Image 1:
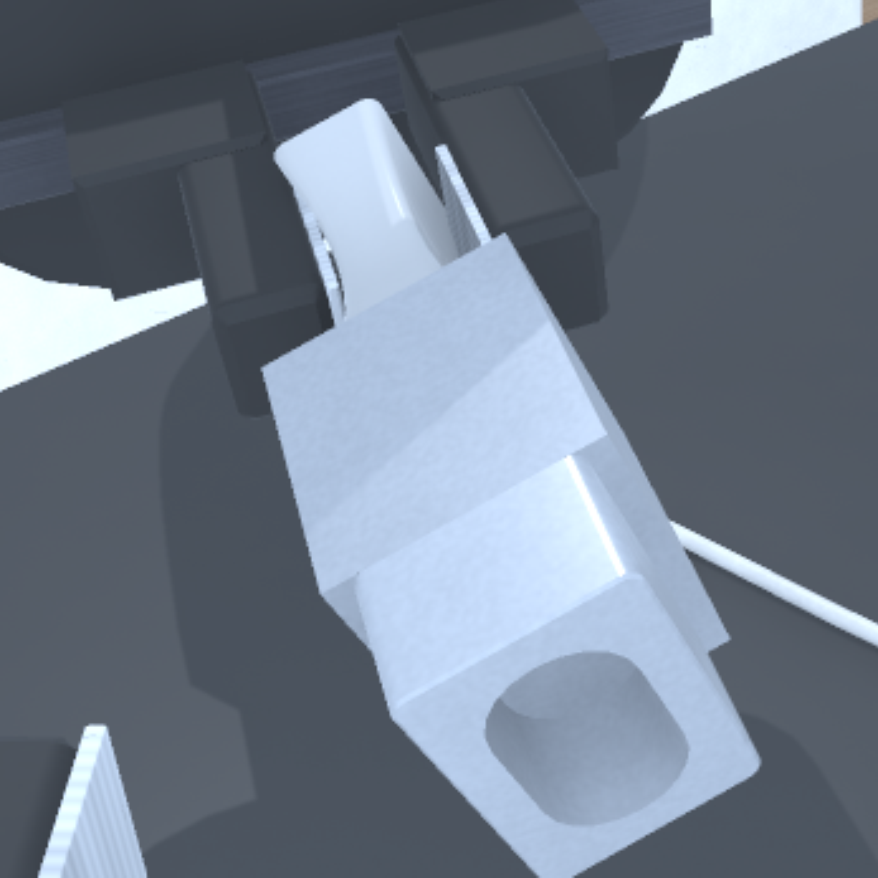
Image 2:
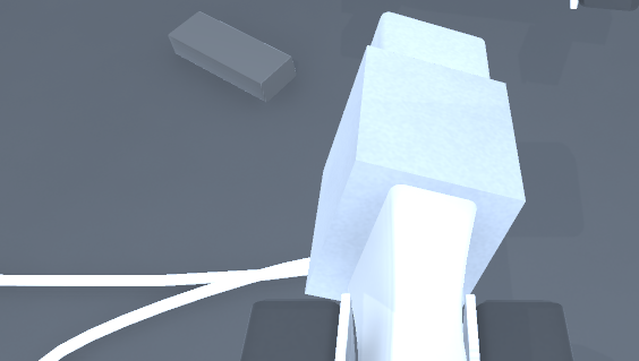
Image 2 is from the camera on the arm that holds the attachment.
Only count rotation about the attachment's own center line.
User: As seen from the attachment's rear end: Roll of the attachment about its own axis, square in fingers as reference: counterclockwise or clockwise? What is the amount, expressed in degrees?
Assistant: clockwise, 17.7°
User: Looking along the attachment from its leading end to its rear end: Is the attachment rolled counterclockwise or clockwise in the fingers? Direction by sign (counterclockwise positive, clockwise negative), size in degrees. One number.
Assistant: 17.7
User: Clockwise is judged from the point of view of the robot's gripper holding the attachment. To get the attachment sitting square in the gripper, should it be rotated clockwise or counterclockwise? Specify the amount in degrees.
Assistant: counterclockwise, 17.7°
